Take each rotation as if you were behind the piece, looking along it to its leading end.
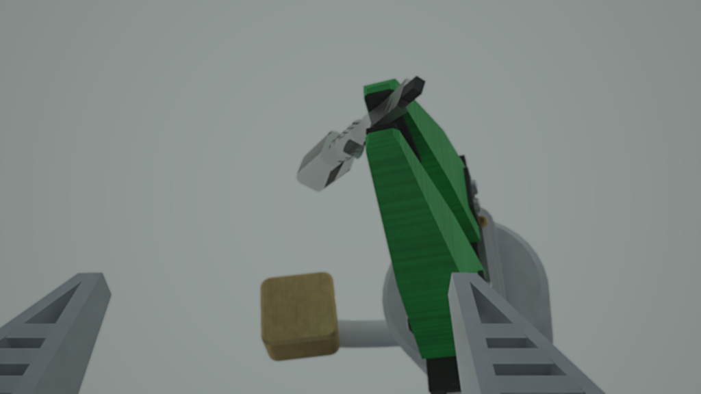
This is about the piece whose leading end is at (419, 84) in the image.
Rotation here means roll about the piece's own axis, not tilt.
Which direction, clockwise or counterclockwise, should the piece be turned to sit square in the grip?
clockwise
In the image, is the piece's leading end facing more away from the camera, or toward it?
toward
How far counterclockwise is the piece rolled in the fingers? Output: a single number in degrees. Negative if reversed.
14
